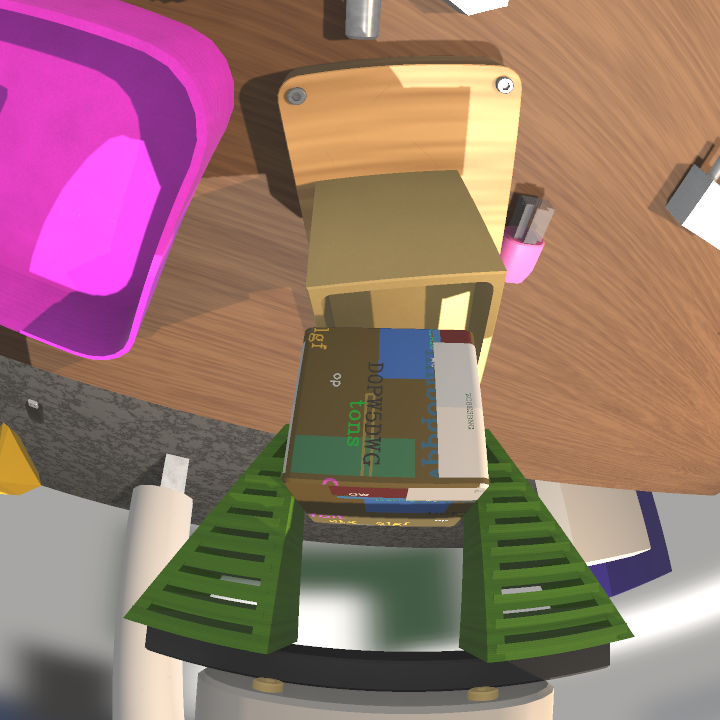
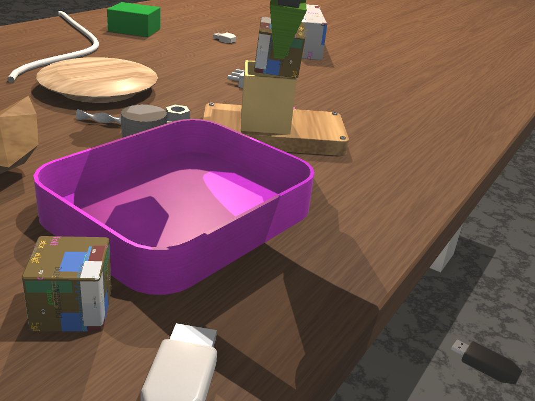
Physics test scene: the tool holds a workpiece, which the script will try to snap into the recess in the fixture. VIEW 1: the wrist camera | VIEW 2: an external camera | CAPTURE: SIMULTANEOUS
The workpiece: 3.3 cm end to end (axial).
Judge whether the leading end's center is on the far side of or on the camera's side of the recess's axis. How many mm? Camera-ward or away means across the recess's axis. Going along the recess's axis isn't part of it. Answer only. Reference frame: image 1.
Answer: far side, 4.5 mm

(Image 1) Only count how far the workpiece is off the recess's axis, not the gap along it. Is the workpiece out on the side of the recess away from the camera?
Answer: Yes

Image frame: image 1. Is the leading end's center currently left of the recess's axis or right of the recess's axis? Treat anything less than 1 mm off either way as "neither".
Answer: left

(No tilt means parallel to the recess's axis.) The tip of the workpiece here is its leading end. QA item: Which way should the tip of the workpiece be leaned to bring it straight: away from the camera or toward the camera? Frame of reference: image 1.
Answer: The tip should be leaned 2° away from the camera.

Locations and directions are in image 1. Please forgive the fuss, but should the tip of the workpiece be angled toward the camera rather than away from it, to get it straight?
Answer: No

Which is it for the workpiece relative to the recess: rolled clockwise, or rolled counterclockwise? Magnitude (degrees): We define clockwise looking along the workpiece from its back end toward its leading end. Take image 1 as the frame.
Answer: clockwise, 3 deg

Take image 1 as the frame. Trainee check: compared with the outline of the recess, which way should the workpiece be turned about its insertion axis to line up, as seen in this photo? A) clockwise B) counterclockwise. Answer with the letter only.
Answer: B

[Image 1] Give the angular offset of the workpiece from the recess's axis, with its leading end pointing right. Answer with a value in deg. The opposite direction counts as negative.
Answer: +6

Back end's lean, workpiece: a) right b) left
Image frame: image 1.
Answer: b

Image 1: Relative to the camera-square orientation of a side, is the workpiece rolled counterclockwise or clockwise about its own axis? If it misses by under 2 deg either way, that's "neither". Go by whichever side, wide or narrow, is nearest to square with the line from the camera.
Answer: neither
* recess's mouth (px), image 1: [409, 344]
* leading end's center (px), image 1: [388, 373]
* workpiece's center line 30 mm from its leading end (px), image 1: [384, 494]
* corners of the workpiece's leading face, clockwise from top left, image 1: [307, 327], [471, 330], [449, 407], [326, 404]
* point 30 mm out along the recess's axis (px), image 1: [425, 460]
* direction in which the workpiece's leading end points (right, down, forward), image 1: [0.06, -0.83, 0.56]
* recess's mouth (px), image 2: [270, 69]
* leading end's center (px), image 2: [276, 66]
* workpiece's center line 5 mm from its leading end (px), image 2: [277, 60]
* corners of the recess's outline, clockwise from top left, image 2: [247, 61], [290, 64], [293, 78], [247, 74]
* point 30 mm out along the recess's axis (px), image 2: [273, 33]
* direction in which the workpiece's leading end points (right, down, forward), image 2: [-0.13, 0.80, 0.58]
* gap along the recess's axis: 4.5 mm
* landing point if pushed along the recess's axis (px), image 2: [276, 72]
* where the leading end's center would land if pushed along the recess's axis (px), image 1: [386, 358]
